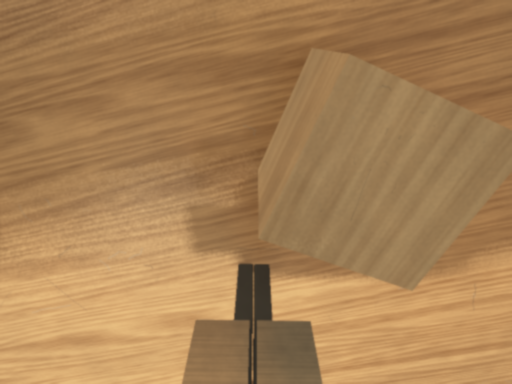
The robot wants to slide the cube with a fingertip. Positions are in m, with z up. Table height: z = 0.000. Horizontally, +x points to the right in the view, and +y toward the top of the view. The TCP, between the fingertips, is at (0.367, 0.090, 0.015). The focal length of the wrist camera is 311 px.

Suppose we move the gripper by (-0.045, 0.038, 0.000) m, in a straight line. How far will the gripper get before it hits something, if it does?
All the way

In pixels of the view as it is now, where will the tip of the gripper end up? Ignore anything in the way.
(121, 197)

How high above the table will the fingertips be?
0.015 m
